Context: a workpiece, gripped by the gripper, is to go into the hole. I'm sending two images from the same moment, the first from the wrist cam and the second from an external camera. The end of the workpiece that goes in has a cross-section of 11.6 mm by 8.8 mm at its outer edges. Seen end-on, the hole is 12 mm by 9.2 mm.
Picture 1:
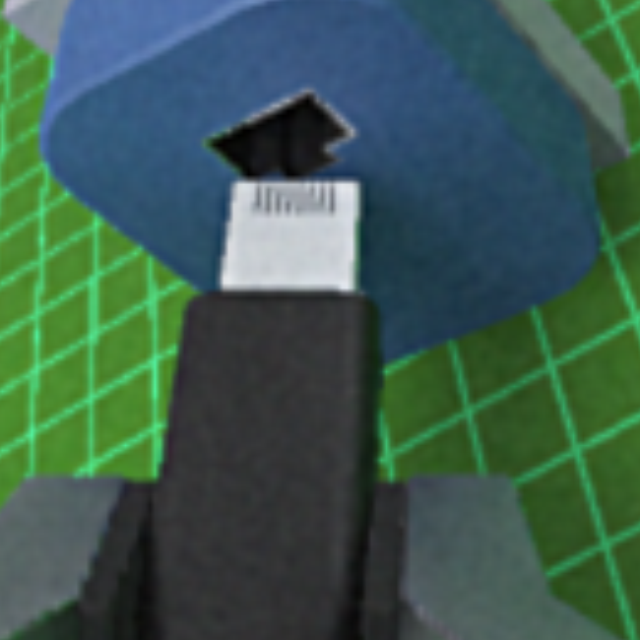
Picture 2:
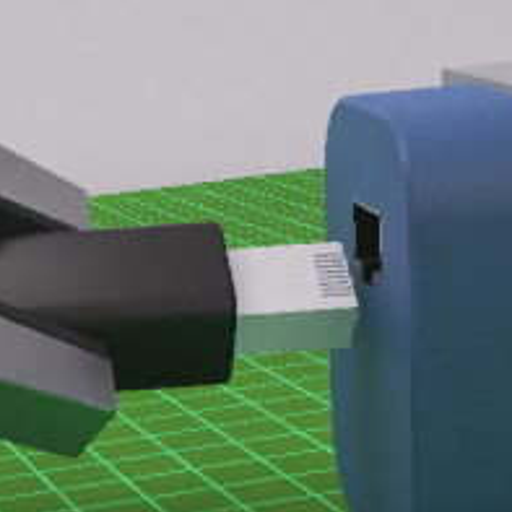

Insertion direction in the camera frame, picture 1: [-0.05, -0.69, 0.72]
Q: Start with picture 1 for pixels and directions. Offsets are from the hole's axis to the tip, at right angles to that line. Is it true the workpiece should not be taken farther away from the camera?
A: Yes
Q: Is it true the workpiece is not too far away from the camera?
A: No
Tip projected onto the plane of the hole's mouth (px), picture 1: (299,187)
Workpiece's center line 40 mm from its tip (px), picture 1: (259,613)
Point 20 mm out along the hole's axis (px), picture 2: (201,255)
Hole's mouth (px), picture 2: (367,238)
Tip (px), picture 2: (347,294)
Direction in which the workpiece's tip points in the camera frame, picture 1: [0.00, -0.69, 0.72]
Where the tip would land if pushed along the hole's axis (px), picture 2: (362,292)
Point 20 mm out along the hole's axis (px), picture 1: (269,316)
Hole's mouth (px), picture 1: (278,138)
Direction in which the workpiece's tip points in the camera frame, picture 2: [1.00, -0.07, 0.01]
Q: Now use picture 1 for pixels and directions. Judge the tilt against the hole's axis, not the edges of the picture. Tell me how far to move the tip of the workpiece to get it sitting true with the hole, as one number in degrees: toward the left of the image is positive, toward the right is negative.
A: 3°
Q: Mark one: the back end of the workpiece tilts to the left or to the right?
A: left
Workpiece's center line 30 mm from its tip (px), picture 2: (102,311)
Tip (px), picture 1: (299,202)
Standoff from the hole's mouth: 2 mm
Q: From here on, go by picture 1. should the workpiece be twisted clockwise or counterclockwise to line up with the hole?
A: counterclockwise
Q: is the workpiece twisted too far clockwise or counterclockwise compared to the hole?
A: clockwise
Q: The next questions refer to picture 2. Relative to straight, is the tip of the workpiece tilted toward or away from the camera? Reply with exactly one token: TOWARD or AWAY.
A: TOWARD
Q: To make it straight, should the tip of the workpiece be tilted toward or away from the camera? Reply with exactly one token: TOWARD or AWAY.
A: AWAY
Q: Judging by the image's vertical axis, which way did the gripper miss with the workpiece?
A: Down
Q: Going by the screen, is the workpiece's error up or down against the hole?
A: The error is down on the screen.
